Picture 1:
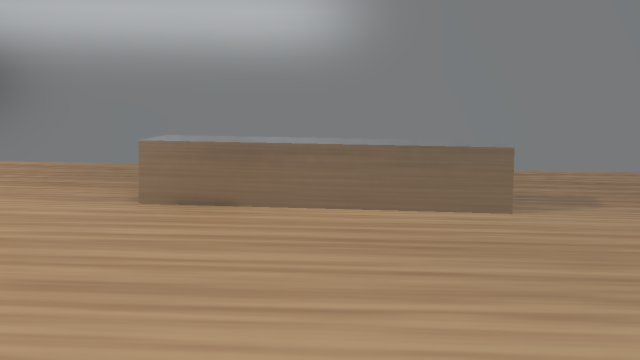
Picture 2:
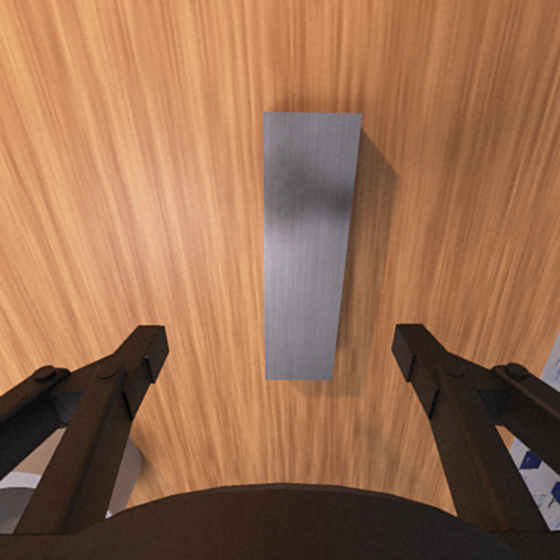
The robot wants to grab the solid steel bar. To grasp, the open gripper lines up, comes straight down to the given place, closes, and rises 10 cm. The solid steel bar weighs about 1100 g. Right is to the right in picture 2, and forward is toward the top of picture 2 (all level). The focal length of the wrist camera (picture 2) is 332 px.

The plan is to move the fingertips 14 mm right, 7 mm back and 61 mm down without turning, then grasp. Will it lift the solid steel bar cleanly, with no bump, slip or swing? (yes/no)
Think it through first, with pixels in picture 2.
Open fingertips: (235, 274) and (380, 273)
Their height above the table: 31 mm
Way in: clear.
Between the pads: nothing. They close 6 mm short of it.
Answer: no

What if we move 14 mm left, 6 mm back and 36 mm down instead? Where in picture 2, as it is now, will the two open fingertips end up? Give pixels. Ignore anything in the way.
(161, 297) and (330, 296)

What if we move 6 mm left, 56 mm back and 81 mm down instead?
(211, 331) and (328, 331)
